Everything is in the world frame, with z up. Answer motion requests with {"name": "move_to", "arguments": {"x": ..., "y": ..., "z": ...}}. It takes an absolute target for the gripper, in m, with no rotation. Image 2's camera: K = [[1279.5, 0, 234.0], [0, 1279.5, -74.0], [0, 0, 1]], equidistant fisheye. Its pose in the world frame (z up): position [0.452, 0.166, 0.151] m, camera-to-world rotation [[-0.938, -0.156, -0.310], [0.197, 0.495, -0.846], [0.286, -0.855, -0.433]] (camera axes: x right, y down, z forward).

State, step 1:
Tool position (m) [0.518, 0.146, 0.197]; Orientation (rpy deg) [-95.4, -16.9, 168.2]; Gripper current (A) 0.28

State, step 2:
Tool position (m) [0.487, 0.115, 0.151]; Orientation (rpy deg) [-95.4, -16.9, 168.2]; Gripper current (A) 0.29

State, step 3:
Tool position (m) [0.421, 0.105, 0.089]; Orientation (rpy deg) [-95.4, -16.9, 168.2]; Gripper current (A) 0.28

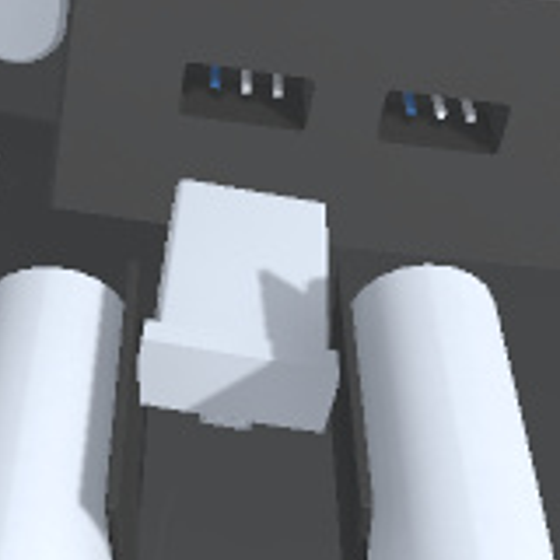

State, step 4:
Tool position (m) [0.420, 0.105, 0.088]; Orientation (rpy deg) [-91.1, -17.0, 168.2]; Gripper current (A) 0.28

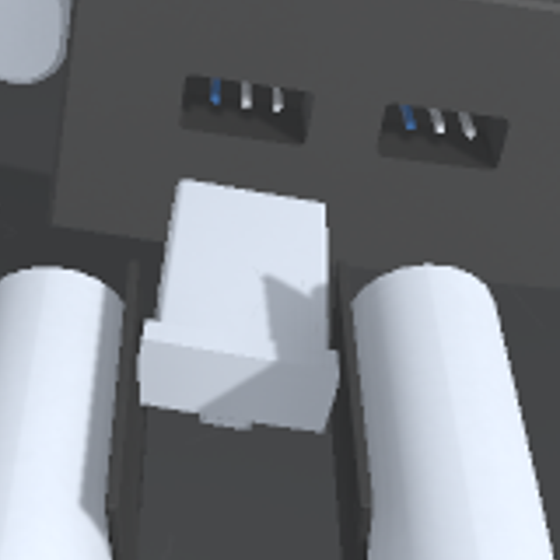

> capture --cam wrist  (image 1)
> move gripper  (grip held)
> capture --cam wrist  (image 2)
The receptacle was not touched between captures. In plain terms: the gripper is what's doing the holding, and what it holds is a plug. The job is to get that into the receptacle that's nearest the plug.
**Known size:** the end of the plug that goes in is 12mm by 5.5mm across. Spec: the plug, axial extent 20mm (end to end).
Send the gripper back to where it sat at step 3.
{"name": "move_to", "arguments": {"x": 0.421, "y": 0.105, "z": 0.089}}
